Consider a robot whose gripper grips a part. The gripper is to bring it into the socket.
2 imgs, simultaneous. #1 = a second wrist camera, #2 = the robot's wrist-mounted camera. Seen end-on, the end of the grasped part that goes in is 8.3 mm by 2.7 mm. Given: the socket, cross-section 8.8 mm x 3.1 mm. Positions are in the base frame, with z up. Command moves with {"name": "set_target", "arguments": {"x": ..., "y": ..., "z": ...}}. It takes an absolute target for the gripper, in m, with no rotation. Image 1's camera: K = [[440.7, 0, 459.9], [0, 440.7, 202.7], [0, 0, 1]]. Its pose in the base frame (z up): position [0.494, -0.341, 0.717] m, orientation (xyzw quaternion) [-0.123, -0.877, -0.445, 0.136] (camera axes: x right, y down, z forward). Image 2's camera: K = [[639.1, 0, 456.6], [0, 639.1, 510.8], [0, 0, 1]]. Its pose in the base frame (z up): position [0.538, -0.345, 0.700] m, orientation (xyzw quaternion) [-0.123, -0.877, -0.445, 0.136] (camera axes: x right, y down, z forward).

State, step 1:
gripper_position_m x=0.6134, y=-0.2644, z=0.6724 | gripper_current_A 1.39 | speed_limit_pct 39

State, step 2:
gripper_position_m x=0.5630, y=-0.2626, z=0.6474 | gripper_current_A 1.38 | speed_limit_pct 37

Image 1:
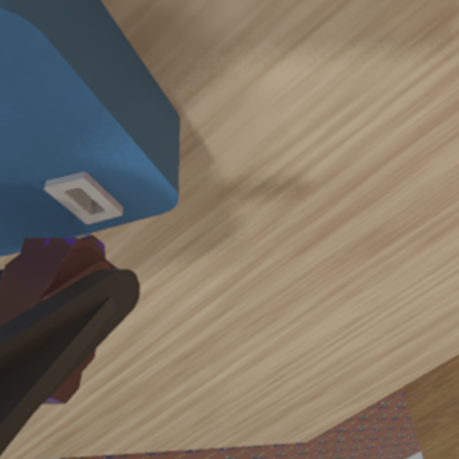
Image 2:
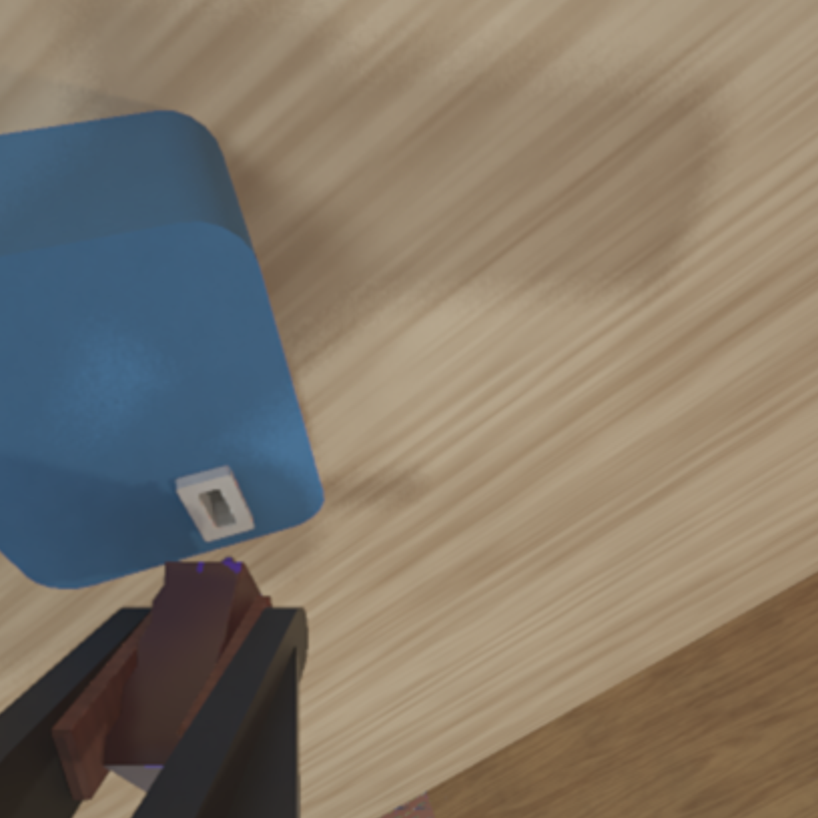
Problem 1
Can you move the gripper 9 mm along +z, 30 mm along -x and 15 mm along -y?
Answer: {"name": "set_target", "arguments": {"x": 0.5330, "y": -0.2776, "z": 0.6564}}

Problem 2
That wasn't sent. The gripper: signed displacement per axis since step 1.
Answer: x=-0.0504, y=0.0018, z=-0.0250

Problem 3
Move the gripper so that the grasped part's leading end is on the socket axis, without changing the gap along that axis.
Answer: {"name": "set_target", "arguments": {"x": 0.5624, "y": -0.2676, "z": 0.6474}}
